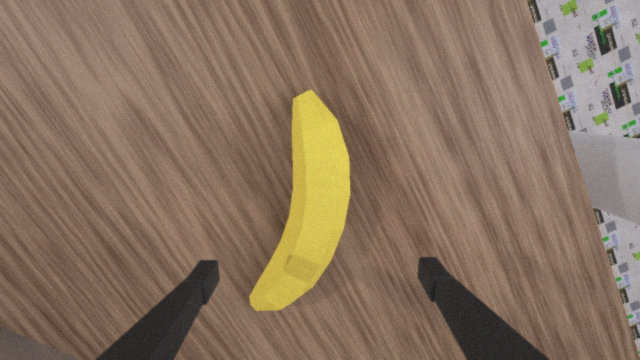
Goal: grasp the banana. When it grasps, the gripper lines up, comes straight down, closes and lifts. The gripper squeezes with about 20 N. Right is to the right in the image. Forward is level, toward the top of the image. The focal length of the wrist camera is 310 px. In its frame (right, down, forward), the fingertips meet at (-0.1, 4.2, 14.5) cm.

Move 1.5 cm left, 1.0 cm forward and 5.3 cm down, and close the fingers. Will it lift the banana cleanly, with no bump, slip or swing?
Yes

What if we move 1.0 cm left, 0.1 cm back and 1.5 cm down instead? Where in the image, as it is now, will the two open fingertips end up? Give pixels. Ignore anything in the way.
(207, 257) and (388, 255)

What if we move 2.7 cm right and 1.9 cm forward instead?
(276, 232) and (480, 230)
